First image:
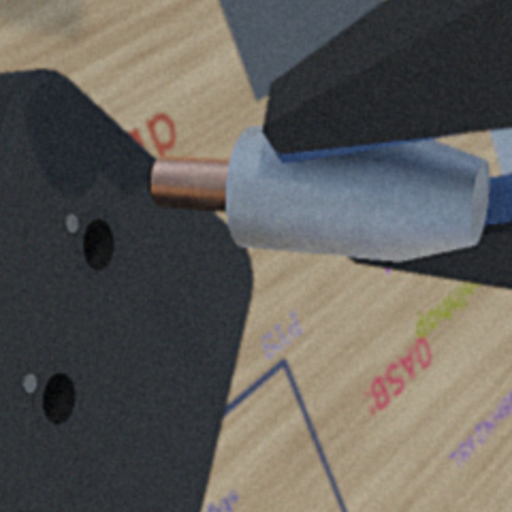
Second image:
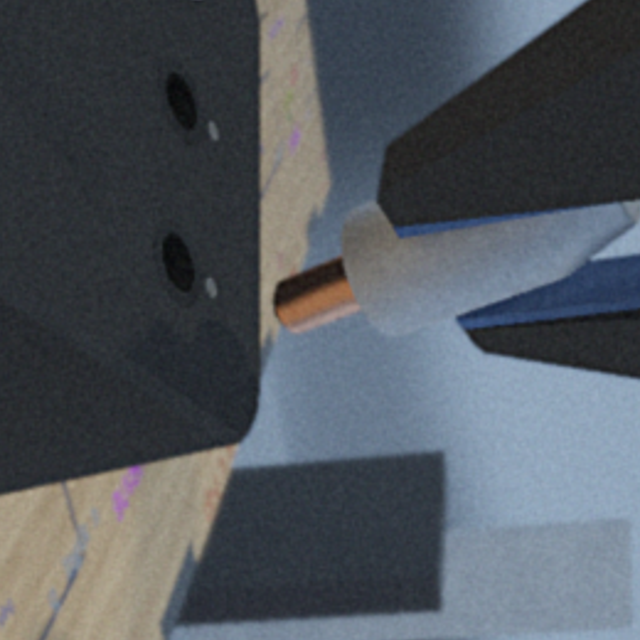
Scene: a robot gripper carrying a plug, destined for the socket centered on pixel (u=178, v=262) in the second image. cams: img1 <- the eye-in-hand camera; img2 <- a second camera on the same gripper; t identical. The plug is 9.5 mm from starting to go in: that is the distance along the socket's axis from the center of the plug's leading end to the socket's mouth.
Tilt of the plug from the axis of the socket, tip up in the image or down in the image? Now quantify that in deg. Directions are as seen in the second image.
down, 5°

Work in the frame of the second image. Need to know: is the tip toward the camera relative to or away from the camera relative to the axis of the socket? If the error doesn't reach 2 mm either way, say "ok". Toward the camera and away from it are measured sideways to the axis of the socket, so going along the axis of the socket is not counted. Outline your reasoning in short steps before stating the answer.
The second image: tip at (284, 309), socket at (178, 262)
The first image: tip at (156, 181), socket at (98, 244)
Let g be the gap along the axis, d the offset away from the second image's camera, and s the offset downward in the second image
s ≈ 7.1 mm
In the second image it looks 8.7 mm out along the axis: 0.88 g + 0.47 d - 0.01 s = 8.7
In the first image it looks 6.3 mm out along the axis: 0.79 g - 0.6 d - 0.11 s = 6.3
Solving: g = 9.6 mm, d = 0.8 mm
=> ok

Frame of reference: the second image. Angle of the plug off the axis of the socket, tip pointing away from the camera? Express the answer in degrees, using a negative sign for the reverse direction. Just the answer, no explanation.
7

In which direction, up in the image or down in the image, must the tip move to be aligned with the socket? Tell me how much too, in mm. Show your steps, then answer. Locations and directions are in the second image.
Tip at (284, 309), socket at (178, 262)
Gap along the axis ≈ 9.5 mm
Pushed straight in, it lands at (201, 331)
Its miss has a component of 72.4 px down in the image
Scale that way ≈ 10.21 px/mm
Offset = 72.4 / 10.21 = 7.1 mm
=> up, 7.1 mm

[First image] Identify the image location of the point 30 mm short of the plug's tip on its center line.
(429, 199)

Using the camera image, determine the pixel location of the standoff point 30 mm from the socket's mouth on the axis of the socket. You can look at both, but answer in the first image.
(332, 247)

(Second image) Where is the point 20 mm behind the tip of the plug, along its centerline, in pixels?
(463, 239)

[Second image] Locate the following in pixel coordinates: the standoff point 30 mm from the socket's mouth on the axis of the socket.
(462, 176)

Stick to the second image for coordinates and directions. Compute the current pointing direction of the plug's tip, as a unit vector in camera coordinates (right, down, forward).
[-0.79, 0.17, 0.59]

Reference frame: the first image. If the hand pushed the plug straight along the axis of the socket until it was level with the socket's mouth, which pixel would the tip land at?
(87, 183)

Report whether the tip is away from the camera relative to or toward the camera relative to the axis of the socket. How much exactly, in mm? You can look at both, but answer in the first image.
toward, 1.9 mm
